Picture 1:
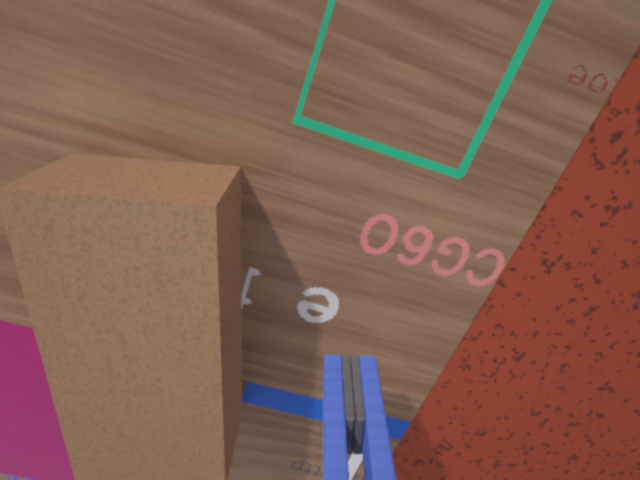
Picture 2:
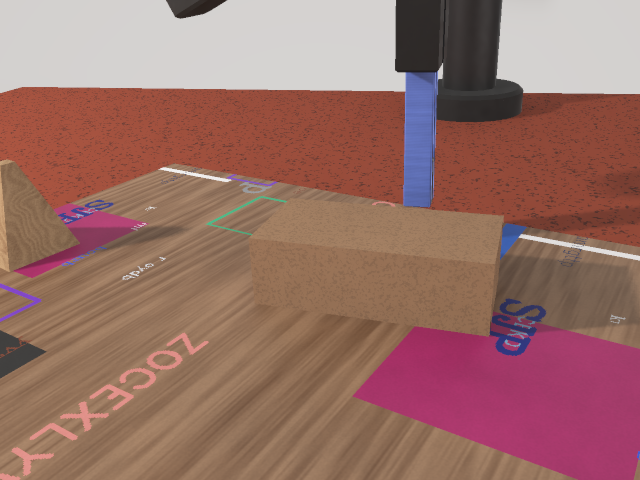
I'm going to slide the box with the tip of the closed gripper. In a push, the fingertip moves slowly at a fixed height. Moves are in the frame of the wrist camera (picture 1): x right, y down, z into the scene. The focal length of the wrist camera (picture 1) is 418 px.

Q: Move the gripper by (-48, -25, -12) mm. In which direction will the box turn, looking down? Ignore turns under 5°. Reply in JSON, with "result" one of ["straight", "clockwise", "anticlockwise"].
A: {"result": "anticlockwise"}

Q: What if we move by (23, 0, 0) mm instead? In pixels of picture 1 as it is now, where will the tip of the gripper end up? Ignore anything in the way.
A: (431, 371)

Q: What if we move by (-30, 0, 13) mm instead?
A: (249, 358)

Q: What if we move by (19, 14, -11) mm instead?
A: (426, 440)

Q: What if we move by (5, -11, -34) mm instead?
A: (385, 370)
